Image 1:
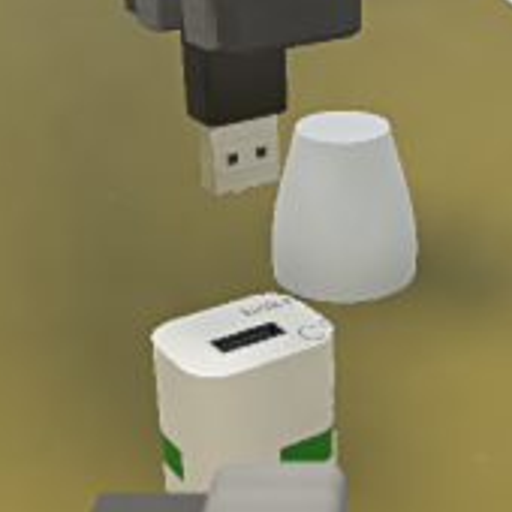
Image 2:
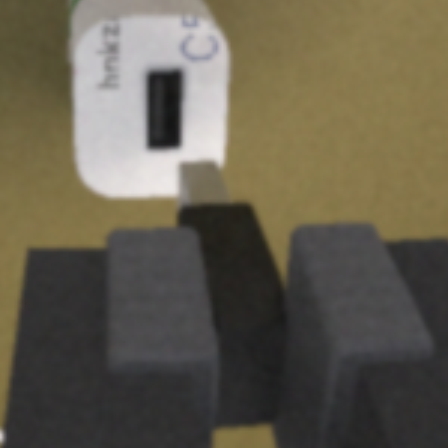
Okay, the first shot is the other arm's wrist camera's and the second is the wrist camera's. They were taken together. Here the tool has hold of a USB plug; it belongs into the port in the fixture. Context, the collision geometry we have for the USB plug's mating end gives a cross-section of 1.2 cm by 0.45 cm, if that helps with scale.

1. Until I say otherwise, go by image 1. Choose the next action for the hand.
It's lined up and straight, so guide it straight in.
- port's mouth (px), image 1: [248, 337]
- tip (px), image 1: [241, 184]
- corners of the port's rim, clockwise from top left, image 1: [207, 341], [272, 321], [288, 333], [222, 354]
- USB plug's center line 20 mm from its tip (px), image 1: [235, 65]
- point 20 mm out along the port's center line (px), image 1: [242, 231]
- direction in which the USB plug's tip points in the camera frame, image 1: [-0.01, 0.90, 0.44]
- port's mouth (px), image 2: [164, 110]
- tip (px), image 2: [195, 205]
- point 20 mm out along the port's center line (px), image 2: [183, 173]
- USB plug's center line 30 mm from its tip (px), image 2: [243, 368]
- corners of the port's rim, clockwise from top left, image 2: [147, 70], [183, 69], [181, 149], [146, 150]
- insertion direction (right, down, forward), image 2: [-0.05, -0.38, 0.92]
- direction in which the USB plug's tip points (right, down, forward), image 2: [-0.05, -0.38, 0.92]
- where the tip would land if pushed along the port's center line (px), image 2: [166, 109]
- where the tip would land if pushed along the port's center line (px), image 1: [250, 337]
